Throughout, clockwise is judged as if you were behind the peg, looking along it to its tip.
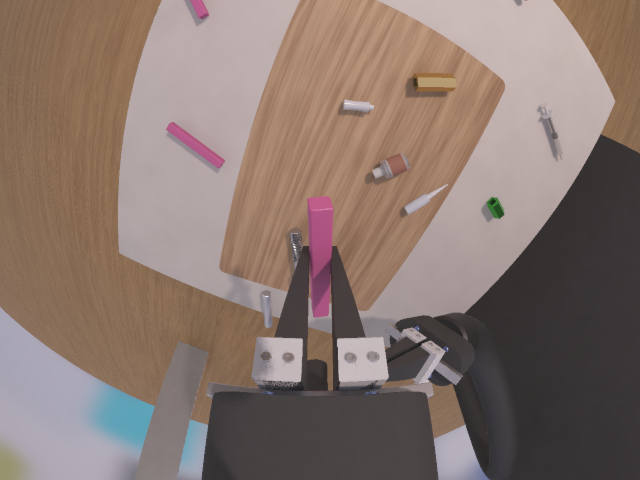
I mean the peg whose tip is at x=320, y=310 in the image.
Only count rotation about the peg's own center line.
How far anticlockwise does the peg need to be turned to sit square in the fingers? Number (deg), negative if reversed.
-9
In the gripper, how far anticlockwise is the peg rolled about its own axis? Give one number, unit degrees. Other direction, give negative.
9
